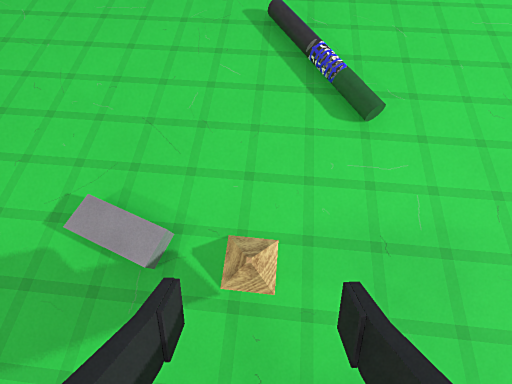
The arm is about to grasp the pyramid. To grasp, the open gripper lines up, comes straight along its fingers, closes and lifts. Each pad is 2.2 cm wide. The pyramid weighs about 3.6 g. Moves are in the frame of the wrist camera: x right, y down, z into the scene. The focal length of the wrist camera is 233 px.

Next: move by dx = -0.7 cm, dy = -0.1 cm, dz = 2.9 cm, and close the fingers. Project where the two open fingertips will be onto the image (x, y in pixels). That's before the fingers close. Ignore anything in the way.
(187, 274) and (306, 277)

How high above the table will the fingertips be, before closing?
1.3 cm

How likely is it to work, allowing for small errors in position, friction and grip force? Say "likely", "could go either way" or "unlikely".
unlikely
